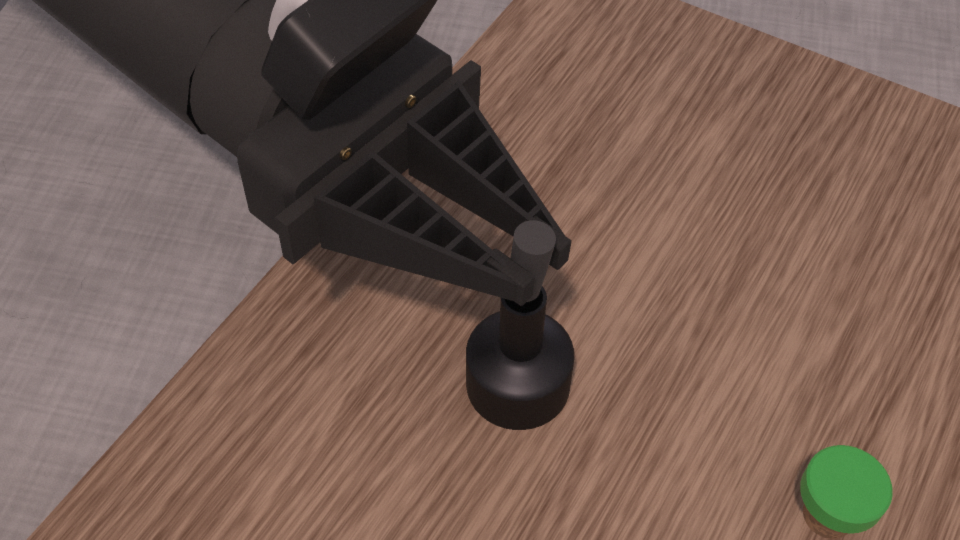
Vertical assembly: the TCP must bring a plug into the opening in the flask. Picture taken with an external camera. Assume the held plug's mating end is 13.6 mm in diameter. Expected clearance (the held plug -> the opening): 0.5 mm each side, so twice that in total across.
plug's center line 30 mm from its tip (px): (534, 240)
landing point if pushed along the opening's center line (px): (522, 303)
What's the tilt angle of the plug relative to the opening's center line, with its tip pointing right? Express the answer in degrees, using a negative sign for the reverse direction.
-5
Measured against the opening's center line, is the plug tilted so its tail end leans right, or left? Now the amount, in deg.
right, 5 deg
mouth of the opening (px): (523, 296)
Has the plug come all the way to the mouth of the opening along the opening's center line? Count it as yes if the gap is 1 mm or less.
no
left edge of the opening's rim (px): (504, 295)
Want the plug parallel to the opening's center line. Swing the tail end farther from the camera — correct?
yes
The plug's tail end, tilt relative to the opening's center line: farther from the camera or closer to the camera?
closer
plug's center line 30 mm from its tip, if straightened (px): (527, 237)
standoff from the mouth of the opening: 10 mm
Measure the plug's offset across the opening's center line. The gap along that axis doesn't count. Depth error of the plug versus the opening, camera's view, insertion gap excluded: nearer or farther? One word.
nearer
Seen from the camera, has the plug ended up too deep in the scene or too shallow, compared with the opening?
Too shallow
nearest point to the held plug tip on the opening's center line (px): (524, 280)
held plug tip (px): (523, 288)
